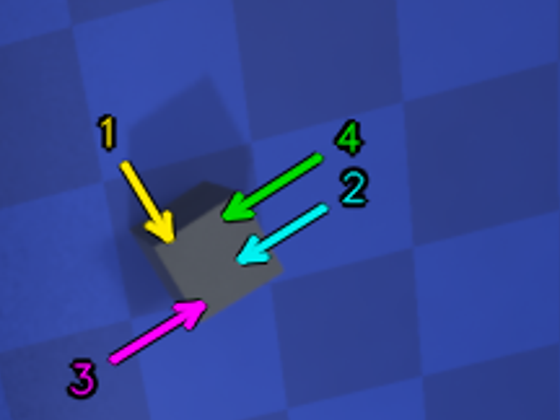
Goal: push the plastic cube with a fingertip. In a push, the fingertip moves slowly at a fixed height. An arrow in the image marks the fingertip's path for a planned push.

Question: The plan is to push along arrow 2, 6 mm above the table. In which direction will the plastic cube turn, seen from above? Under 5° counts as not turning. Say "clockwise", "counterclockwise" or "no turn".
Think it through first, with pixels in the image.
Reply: The push goes from (323, 208) to (242, 259).
In the image, it goes mostly left.
The center of mass is at (202, 249). Projected to the push's height, it's at (194, 244).
The push's line passes below the center of mass.
Pushing left, below the center of mass, turns it clockwise.
Answer: clockwise
